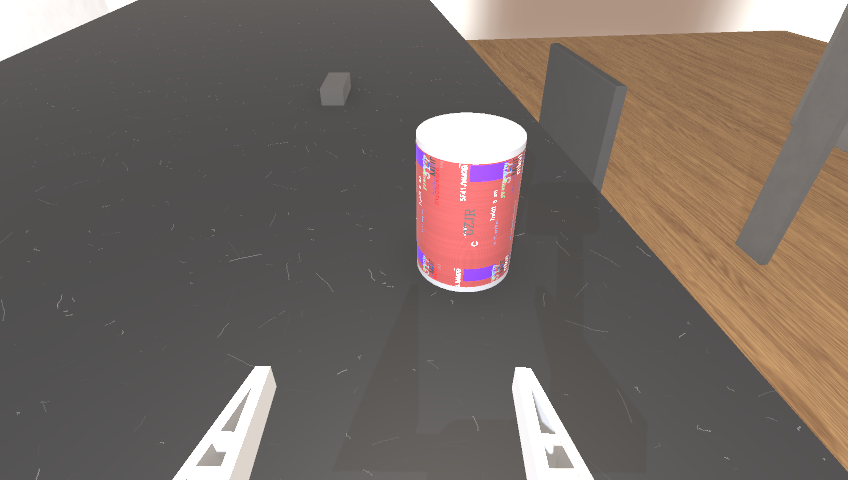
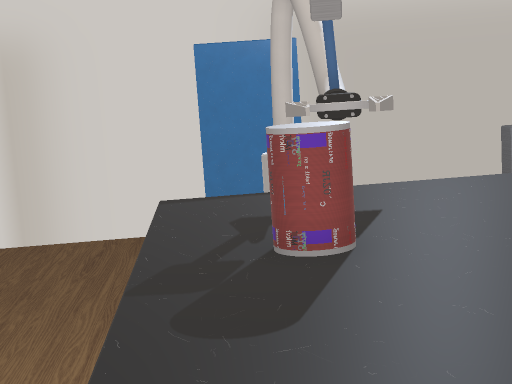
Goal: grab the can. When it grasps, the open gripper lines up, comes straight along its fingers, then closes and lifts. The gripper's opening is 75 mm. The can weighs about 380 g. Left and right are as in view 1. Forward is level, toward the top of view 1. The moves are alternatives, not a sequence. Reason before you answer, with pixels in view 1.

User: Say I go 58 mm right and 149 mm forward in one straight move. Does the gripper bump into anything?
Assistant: Path of the gripper's tip: (393, 377) to (507, 162)
Height above the table: 113 mm to 113 mm
Nothing is in the way.
Answer: No

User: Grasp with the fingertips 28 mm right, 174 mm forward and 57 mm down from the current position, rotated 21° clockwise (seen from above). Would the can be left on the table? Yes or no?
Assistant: Open fingertips: (400, 210) and (503, 233)
Their height above the table: 56 mm
Way in: clear.
The fingers overlap it by 7 mm from their tips.
They meet a corner or a slope.
That's too steep for friction to hold.
Answer: Yes
